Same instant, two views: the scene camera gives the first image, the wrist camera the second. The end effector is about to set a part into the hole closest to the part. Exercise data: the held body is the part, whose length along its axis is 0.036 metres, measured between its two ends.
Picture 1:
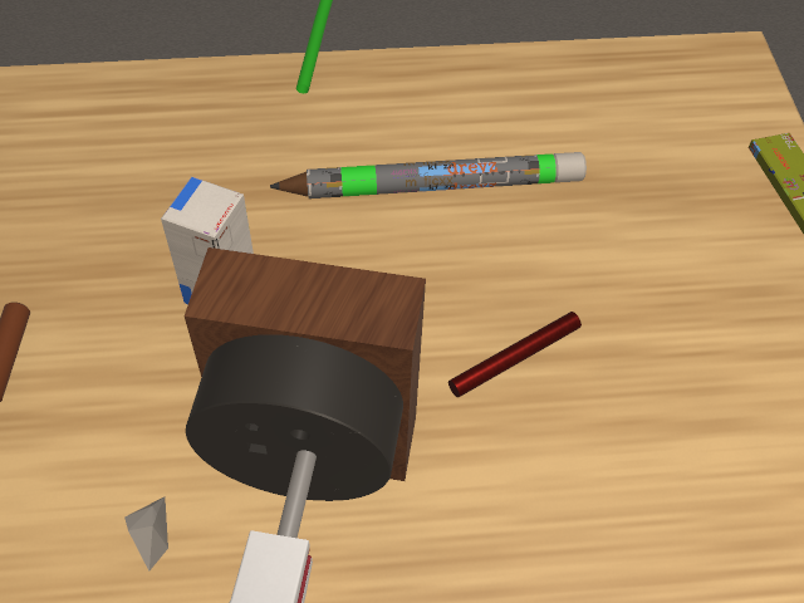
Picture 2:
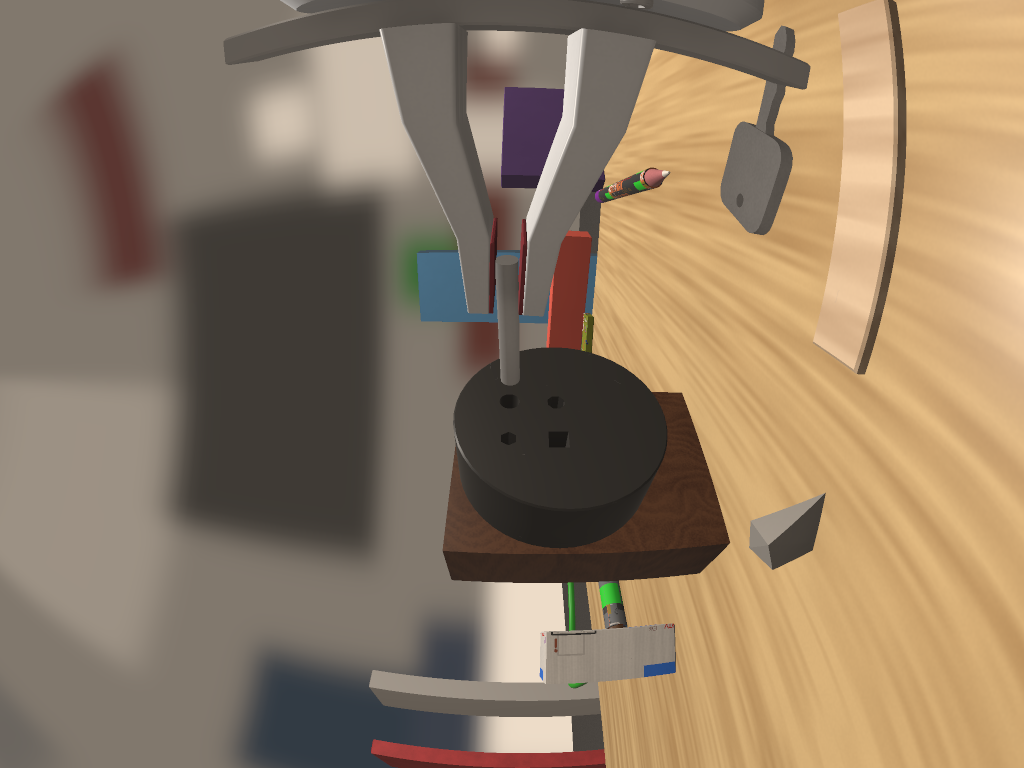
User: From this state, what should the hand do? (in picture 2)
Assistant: Tilt the part's back end 2° right, pivoting on its tip. Shift the part 3.1 mm towards the camera. Then guide it straight in.
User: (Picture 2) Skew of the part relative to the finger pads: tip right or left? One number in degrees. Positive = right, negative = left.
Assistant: 4
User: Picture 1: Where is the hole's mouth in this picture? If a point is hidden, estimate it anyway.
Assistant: (300, 434)
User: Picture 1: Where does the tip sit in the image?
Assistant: (306, 455)
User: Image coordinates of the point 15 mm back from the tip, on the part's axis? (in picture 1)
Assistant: (294, 505)
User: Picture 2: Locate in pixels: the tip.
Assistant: (510, 378)
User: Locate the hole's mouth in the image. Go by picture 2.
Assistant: (509, 401)
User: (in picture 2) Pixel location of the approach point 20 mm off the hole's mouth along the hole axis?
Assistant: (510, 345)
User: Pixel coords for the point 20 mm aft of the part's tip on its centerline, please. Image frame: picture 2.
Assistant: (508, 318)
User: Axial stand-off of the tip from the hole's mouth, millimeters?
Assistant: 5.7 mm
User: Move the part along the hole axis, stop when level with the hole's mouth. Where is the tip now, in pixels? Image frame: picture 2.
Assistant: (509, 393)
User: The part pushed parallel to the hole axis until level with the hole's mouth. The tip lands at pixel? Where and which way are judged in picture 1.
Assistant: (311, 436)
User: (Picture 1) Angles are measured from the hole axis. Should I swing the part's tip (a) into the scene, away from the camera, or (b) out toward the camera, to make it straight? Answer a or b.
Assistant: b
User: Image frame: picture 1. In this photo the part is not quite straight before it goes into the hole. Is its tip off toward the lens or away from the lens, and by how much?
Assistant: Away from the lens, 2°
